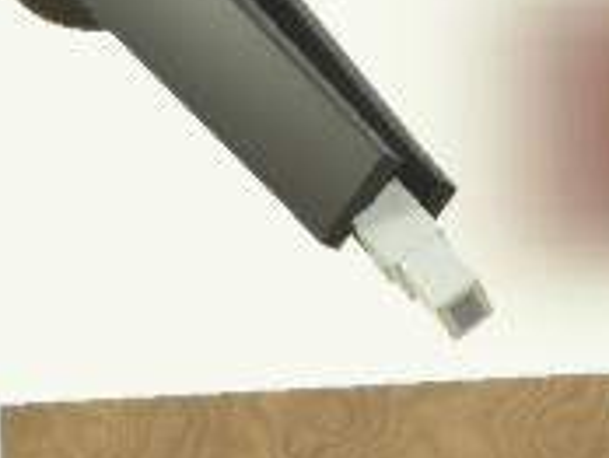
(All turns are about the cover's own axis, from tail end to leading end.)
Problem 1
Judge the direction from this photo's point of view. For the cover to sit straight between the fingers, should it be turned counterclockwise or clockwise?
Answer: counterclockwise
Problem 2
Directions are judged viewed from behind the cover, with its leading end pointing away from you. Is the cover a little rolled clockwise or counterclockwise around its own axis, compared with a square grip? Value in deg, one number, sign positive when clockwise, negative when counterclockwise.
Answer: -26
